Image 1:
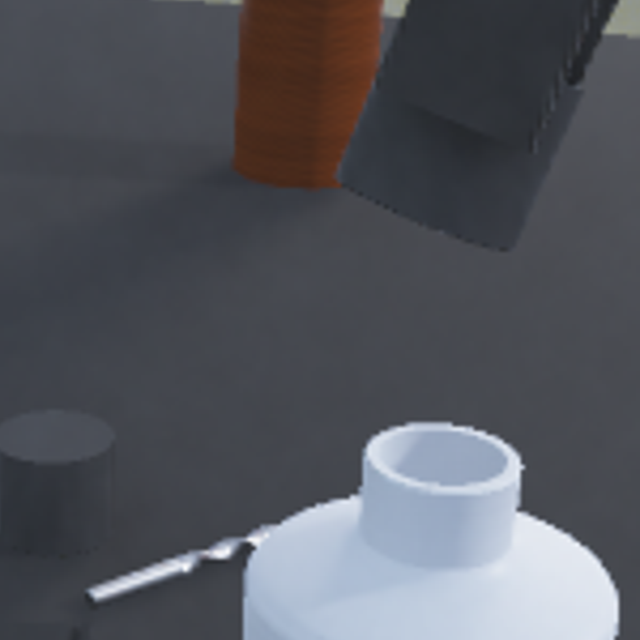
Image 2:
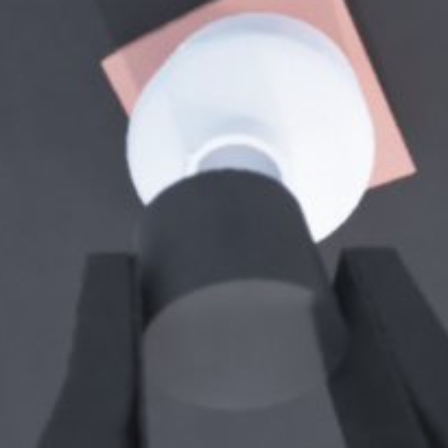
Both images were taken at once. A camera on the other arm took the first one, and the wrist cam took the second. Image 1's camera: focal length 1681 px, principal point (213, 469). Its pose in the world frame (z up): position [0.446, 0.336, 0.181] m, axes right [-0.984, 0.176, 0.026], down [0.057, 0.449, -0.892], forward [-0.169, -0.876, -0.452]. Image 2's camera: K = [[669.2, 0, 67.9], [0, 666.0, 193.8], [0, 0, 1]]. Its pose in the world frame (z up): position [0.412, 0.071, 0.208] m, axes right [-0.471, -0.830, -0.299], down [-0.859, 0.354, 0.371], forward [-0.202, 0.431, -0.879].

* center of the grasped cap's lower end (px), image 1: (424, 213)
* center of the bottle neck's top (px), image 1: (442, 456)
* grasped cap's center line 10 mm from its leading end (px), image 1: (450, 151)
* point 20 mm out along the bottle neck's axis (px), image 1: (454, 341)
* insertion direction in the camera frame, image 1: [-0.03, 0.89, 0.45]
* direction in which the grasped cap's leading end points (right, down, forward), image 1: [-0.36, 0.89, 0.29]
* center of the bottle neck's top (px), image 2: (236, 185)
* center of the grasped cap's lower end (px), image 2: (219, 234)
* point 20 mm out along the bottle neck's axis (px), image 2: (228, 221)
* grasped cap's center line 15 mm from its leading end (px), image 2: (231, 298)
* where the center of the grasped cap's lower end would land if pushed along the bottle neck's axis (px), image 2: (236, 159)
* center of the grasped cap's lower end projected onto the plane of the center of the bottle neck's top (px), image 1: (403, 451)
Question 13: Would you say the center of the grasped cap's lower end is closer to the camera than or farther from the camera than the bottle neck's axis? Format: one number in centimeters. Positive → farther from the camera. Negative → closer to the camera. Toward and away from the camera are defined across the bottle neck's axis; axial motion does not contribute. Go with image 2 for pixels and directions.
-0.62
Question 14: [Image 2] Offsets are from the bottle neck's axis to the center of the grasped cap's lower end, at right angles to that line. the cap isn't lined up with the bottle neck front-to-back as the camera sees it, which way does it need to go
back, away from the camera
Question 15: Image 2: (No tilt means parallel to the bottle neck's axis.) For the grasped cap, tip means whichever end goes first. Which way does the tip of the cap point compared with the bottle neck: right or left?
Left
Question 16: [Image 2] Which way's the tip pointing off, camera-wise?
Toward the camera.
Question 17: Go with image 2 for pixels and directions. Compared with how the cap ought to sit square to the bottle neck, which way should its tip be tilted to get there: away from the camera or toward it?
Away from the camera
